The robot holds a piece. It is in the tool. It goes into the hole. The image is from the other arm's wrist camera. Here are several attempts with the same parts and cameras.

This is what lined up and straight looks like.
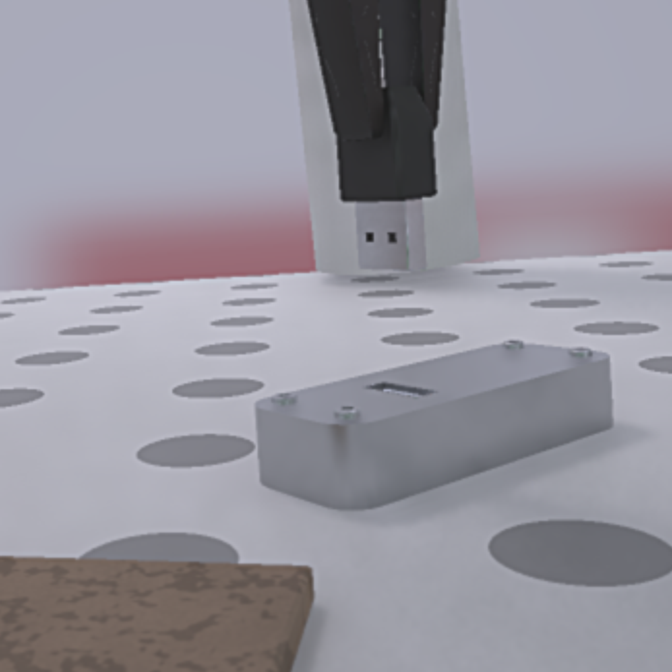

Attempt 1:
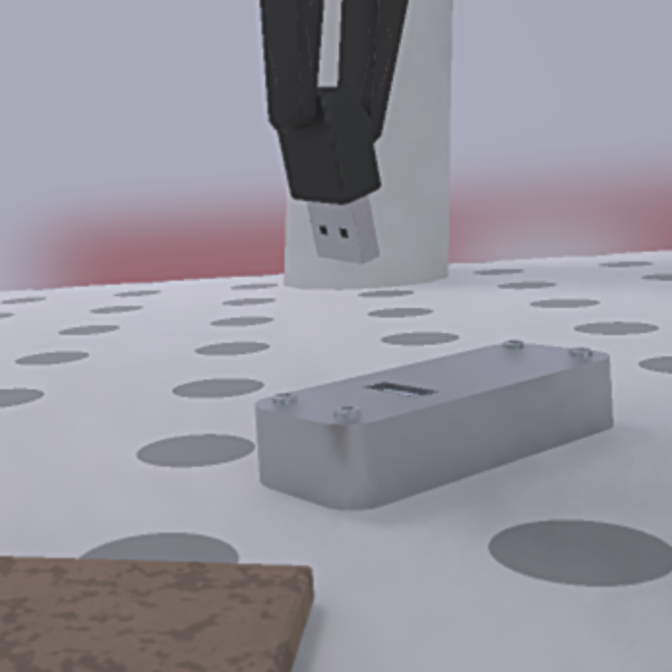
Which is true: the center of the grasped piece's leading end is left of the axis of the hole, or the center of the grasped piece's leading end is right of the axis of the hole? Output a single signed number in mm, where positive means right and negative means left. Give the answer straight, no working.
-7.5
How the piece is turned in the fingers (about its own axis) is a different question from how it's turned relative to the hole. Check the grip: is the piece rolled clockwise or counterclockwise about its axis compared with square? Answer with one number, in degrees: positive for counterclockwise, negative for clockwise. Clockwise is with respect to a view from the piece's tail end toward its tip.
3
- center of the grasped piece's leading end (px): x=348, y=256
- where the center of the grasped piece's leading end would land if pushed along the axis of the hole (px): x=356, y=381
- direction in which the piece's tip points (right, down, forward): [0.23, 0.93, 0.27]
